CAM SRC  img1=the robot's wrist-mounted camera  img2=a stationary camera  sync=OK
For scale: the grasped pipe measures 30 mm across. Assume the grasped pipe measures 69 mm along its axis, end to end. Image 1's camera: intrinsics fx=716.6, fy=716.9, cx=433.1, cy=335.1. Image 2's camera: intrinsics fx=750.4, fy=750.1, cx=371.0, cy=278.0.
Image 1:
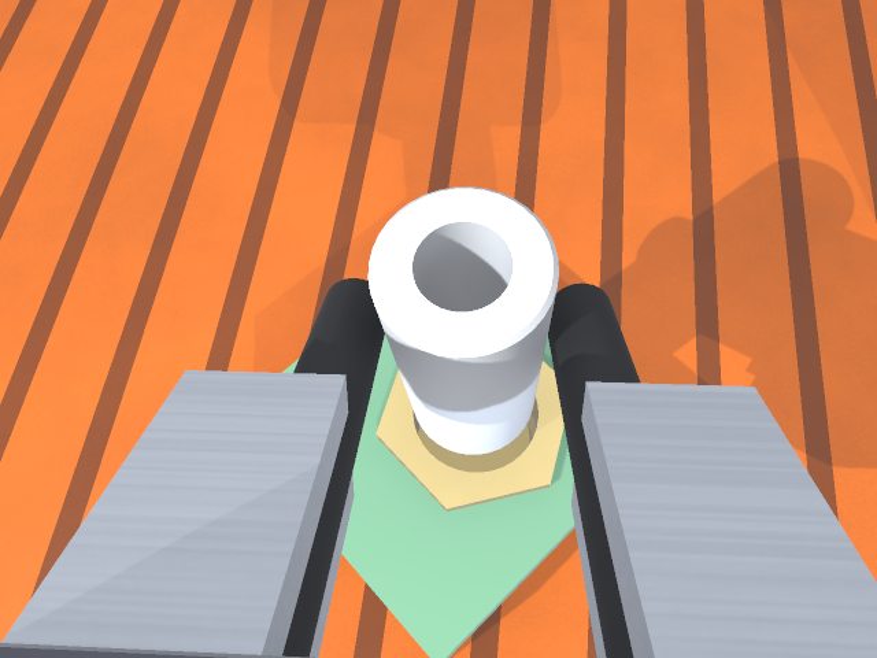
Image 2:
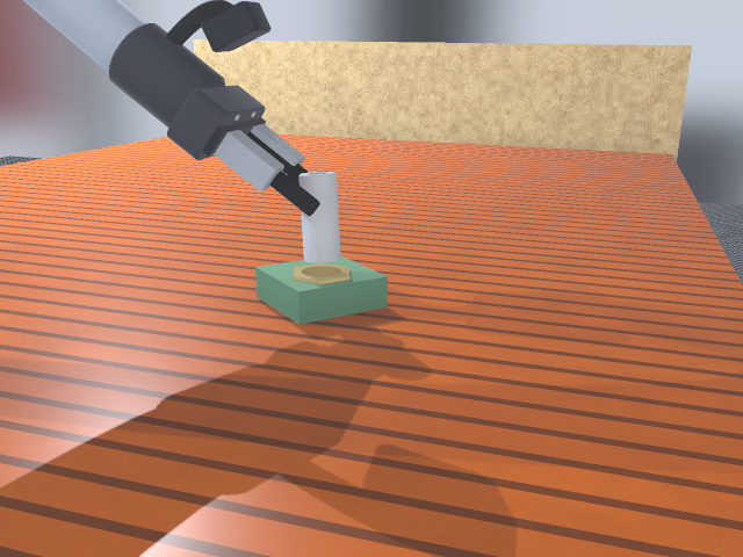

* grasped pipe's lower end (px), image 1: (472, 394)
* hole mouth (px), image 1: (475, 410)
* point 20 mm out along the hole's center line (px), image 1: (477, 382)
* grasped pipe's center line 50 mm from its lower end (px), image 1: (466, 314)
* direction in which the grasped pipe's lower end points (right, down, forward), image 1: [0.07, 0.37, 0.93]
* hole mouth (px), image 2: (321, 271)
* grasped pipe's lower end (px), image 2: (322, 258)
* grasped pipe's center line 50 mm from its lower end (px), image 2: (319, 197)
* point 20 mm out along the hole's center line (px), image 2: (321, 247)
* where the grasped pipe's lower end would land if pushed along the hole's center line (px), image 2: (322, 271)
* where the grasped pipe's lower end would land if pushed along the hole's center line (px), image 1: (472, 408)

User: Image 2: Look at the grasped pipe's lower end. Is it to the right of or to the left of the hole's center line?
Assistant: right

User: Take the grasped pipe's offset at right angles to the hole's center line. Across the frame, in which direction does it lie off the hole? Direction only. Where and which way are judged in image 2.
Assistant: right

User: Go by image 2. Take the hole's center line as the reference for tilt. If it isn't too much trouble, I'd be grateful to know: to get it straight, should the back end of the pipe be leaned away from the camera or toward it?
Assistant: Toward

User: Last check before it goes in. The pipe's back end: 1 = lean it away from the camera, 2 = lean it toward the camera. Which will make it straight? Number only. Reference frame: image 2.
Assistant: 2

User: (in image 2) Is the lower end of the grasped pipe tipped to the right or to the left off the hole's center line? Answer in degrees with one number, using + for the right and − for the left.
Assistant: +3

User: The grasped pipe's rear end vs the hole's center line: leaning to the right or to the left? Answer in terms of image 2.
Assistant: left
